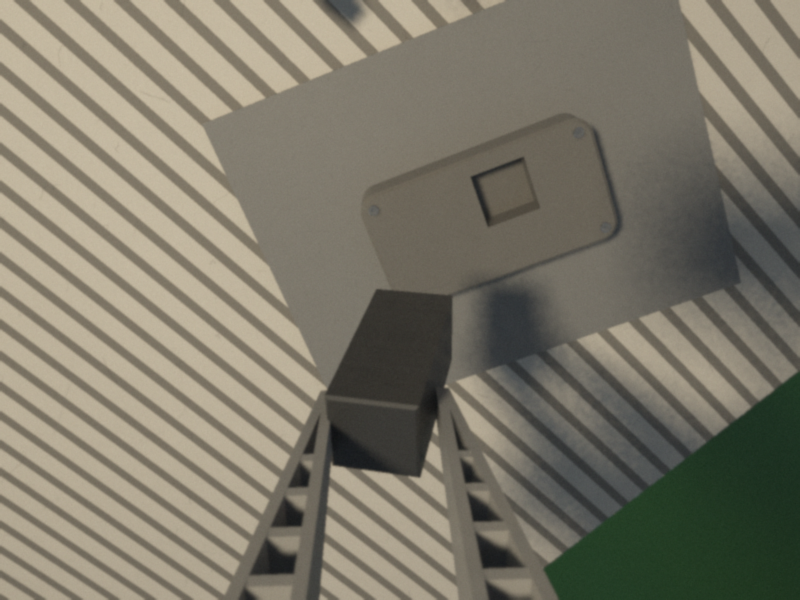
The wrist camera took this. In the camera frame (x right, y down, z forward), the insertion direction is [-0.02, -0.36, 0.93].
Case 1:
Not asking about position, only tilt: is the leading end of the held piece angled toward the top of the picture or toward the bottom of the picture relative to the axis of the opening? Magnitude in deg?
up, 10 deg

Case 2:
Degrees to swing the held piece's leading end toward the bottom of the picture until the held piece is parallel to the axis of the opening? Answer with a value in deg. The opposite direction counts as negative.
10

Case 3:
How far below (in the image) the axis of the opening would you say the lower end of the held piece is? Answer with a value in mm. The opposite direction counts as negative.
14.8

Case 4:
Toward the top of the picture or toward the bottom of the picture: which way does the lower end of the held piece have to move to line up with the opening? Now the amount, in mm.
up, 14.8 mm

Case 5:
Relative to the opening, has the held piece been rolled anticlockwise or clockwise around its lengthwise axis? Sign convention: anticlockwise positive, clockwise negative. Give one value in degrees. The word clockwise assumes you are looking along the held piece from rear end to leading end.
-20

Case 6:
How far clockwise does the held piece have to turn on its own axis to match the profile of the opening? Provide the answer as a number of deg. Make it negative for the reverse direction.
-20

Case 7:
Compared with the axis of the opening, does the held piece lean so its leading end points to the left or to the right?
right

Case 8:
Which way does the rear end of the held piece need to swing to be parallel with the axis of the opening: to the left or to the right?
right

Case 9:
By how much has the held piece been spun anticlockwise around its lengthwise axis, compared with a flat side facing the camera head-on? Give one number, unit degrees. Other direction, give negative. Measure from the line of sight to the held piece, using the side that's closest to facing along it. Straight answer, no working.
18

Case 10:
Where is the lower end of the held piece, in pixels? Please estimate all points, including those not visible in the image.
(415, 323)

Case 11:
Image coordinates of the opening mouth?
(505, 192)

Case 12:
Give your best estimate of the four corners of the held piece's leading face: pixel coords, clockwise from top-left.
(379, 289), (450, 296), (449, 355), (382, 348)

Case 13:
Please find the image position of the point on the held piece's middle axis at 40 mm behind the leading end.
(378, 422)

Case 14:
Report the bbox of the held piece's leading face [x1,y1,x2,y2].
[379, 289, 450, 355]

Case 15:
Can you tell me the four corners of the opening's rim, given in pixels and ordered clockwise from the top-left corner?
(470, 176), (523, 156), (540, 208), (487, 227)

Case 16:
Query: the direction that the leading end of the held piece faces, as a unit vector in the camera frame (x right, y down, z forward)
[0.21, -0.51, 0.83]

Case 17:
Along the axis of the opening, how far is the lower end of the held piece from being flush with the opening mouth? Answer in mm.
90.5 mm

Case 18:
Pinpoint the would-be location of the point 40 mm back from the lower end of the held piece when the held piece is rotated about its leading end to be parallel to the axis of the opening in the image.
(422, 397)

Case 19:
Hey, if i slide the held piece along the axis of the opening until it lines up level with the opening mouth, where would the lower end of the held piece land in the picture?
(406, 231)

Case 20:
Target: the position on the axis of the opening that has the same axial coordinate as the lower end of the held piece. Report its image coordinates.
(560, 269)

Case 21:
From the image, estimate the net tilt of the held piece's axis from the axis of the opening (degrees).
17 deg
